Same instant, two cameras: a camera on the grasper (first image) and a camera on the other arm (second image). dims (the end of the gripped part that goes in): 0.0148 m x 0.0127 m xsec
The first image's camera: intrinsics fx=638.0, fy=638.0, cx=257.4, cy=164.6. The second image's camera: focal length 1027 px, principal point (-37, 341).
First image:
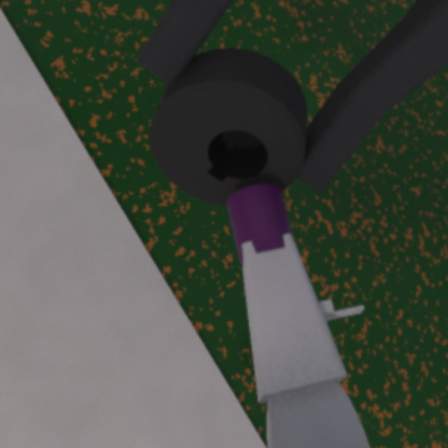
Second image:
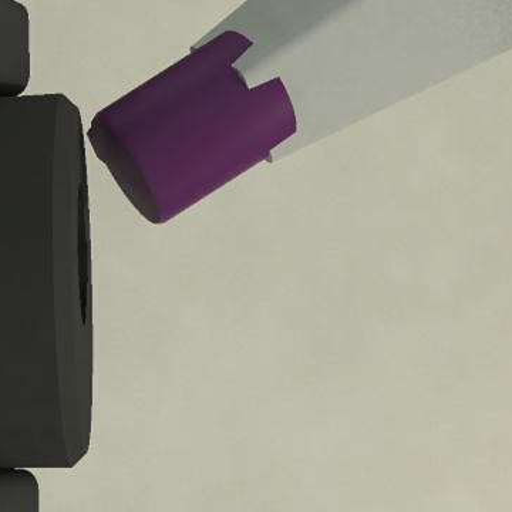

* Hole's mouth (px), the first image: (237, 155)
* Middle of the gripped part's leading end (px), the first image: (253, 195)
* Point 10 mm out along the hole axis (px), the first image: (231, 183)
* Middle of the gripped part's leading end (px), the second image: (124, 171)
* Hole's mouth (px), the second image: (82, 254)
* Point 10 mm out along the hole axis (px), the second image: (189, 250)
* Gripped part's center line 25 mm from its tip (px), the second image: (338, 35)
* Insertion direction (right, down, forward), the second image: [-0.98, 0.02, 0.17]
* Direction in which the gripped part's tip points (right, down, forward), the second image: [-0.84, 0.54, 0.00]
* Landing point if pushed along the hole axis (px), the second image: (82, 174)
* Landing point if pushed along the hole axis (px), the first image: (255, 184)
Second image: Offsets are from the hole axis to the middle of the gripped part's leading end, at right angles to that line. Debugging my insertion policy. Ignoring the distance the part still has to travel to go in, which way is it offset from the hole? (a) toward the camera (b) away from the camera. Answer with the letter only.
b
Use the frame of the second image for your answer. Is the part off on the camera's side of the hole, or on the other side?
the other side
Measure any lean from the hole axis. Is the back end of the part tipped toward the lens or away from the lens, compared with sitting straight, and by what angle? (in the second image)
Away from the lens, 14°
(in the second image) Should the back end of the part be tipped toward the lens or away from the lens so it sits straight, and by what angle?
Toward the lens, 14°
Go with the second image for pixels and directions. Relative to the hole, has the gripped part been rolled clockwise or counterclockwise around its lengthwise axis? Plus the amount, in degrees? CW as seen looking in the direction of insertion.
Counterclockwise, 38 deg
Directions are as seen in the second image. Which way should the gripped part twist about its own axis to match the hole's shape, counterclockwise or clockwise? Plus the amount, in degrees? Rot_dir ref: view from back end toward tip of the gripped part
Clockwise, 38 deg
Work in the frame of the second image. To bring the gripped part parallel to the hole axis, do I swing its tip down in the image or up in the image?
Up
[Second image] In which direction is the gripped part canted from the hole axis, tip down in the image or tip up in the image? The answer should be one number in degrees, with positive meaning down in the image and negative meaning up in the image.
+30
